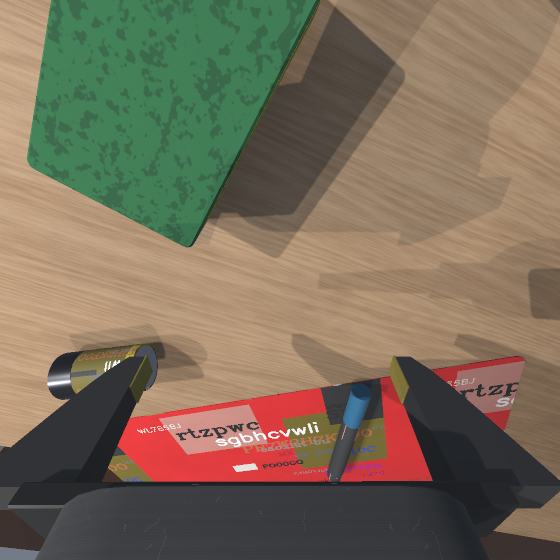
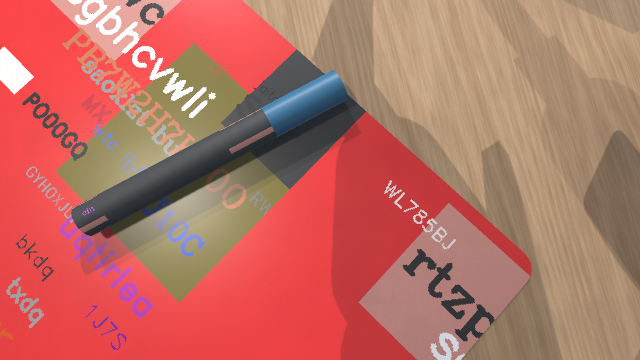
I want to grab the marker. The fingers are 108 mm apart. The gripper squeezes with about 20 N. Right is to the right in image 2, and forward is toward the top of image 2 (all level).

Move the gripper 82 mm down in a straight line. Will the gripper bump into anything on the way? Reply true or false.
true
